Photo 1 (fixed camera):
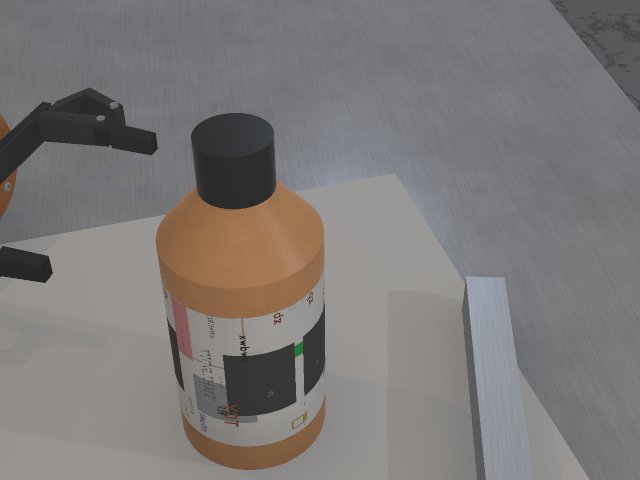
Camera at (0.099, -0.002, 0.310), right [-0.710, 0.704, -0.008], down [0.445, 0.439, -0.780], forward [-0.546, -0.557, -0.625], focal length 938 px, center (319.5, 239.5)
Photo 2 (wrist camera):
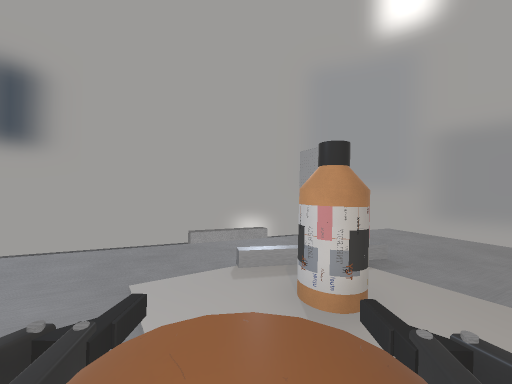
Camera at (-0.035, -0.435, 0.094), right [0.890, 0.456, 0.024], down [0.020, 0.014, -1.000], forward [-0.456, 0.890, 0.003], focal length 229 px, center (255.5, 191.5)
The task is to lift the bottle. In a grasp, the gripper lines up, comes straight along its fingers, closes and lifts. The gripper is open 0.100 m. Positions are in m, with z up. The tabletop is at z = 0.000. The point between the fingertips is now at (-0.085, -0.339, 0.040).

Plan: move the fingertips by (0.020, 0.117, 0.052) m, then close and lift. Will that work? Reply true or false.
true

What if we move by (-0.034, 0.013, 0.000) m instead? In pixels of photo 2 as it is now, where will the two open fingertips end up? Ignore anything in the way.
(127, 280) and (297, 285)

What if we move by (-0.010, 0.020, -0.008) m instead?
(166, 298) and (342, 303)
